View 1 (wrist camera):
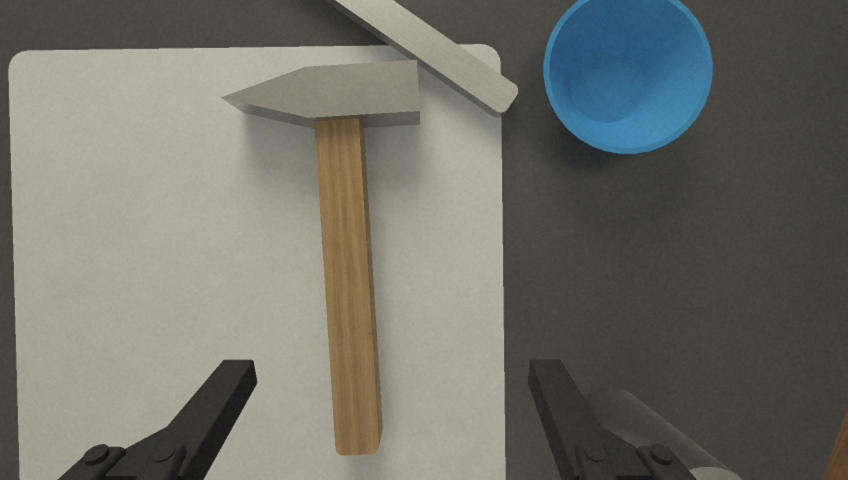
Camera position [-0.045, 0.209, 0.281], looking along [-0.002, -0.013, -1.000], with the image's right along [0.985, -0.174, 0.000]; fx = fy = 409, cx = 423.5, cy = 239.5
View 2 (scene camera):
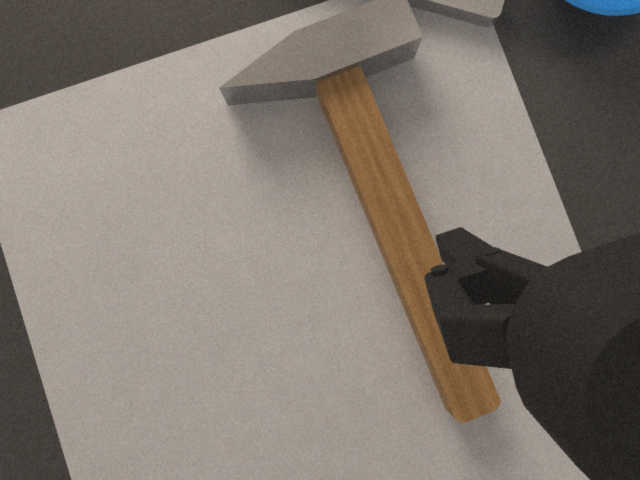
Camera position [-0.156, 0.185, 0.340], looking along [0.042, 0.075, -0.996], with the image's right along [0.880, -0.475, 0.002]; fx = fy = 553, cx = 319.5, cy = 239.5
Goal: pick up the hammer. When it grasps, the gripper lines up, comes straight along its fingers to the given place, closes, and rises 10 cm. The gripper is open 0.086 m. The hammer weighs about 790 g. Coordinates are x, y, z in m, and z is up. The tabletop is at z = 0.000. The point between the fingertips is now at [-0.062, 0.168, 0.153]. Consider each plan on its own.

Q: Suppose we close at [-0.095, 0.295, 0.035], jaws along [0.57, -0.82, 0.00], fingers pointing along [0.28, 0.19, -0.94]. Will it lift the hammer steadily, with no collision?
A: No

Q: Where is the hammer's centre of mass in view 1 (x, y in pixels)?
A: [344, 118]

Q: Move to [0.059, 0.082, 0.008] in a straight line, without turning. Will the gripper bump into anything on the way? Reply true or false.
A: true
